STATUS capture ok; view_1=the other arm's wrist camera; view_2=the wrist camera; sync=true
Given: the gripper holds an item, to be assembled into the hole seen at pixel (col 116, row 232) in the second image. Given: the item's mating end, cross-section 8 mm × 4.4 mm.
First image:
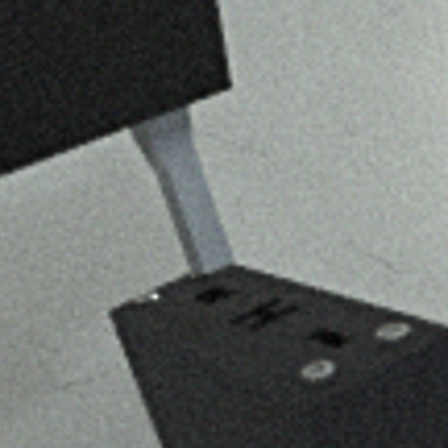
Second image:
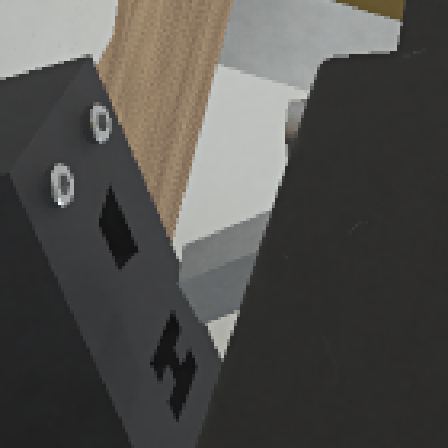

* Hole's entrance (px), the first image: (212, 295)
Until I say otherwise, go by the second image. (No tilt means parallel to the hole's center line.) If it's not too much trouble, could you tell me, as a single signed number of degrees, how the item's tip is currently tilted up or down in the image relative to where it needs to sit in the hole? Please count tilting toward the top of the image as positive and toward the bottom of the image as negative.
-7°
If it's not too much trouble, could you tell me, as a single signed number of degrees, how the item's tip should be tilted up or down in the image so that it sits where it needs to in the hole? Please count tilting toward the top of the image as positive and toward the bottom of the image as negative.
+7°
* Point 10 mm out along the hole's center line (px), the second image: (204, 209)
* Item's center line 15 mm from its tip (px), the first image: (175, 167)
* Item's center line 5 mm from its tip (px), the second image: (236, 273)
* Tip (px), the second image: (194, 290)
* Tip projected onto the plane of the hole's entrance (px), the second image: (138, 304)
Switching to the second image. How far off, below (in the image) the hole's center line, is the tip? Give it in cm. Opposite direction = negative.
0.74
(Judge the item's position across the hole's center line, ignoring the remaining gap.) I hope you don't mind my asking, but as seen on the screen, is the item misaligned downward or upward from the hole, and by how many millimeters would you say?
Downward, 7.4 mm
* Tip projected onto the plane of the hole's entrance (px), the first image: (225, 308)
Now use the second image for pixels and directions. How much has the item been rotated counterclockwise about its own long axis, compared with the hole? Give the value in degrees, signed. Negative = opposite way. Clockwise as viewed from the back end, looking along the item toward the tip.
0
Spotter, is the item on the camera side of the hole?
No
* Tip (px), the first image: (211, 268)
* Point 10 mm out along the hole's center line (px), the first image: (191, 234)
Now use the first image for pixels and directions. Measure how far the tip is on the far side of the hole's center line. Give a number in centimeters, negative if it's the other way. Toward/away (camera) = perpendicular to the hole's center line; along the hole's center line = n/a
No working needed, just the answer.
-0.78
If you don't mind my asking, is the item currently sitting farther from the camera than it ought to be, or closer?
closer
